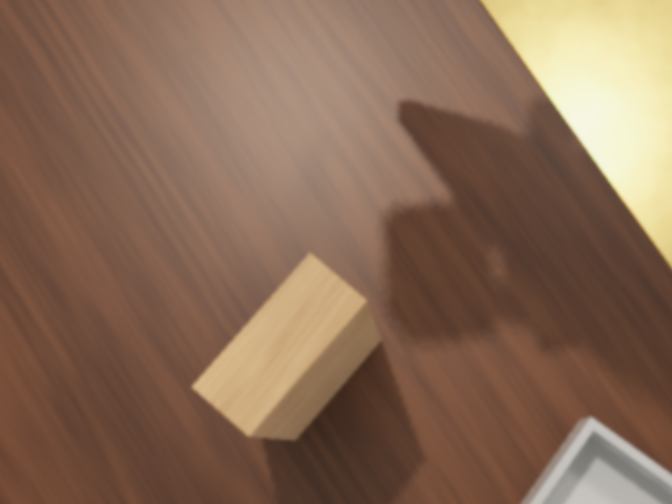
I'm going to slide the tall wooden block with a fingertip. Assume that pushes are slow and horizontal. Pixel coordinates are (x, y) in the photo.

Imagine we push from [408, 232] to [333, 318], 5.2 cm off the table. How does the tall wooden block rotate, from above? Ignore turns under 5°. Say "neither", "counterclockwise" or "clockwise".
neither
